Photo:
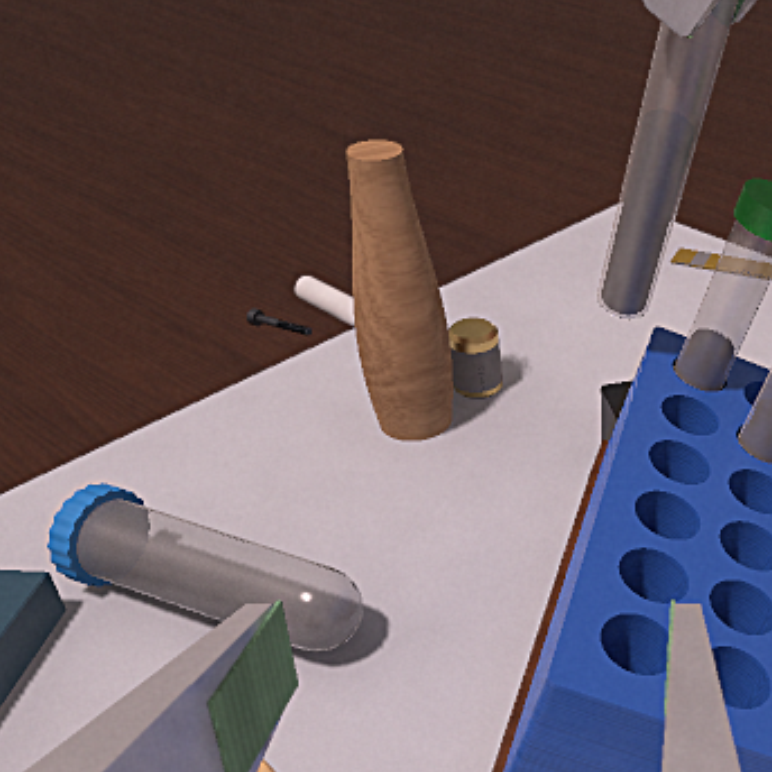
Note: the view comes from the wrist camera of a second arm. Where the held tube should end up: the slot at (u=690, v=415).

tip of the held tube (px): [622, 302]
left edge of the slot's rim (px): [661, 403]
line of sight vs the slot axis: 56.3°
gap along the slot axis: 12.6 mm
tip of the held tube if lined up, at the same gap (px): [704, 383]
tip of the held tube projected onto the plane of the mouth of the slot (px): [611, 334]
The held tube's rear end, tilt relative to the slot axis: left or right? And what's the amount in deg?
3.5° left
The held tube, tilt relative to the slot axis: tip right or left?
right
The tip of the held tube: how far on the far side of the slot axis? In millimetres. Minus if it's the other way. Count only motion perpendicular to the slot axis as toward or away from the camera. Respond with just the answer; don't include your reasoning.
26.3
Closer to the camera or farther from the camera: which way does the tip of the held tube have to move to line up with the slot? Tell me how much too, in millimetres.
26.3 mm closer
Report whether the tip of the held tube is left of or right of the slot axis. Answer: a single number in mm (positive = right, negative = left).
-33.2
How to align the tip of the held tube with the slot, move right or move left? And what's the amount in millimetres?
33.2 mm right
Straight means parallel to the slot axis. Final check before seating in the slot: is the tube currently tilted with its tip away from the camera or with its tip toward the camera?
It is tilted with its tip 10.8° away from the camera.
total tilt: 11.4°
